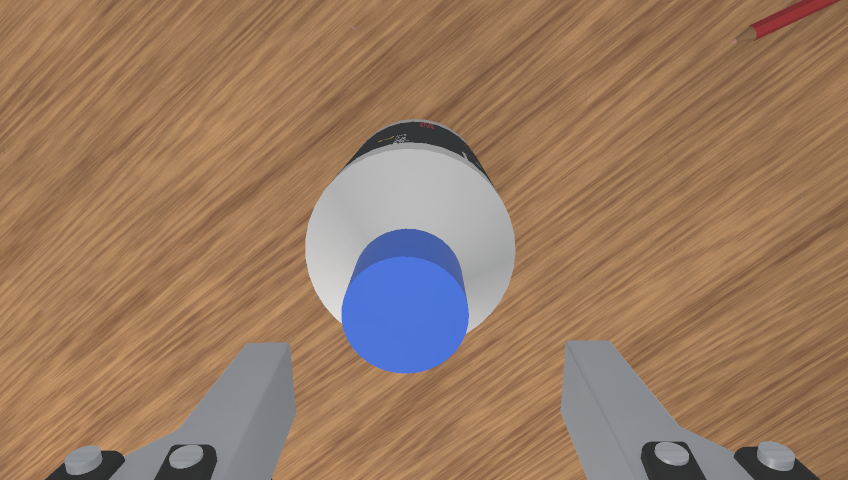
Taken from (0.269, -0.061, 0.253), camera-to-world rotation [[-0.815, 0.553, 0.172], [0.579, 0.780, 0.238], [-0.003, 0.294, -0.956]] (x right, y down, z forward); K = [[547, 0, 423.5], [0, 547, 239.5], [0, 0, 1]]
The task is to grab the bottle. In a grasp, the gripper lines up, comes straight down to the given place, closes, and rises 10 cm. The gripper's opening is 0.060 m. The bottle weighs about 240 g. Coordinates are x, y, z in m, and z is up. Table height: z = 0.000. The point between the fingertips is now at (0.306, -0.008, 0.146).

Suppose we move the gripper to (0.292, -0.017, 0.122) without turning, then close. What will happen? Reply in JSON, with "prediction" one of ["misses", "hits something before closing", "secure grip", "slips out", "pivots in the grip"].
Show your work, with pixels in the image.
Open fingertips: (336, 273) and (570, 271)
Their height above the table: 0.122 m
Way in: clear.
The fingers overlap it by 0.022 m from their tips.
Width at the pads: 0.029 m
Once gripped, the pads press on it head-on.
Weight: about 240 g
Center of mass: (413, 218), 0.002 m horizontally from the middle of where it's gripped
The pads can hold that.
Answer: {"prediction": "secure grip"}
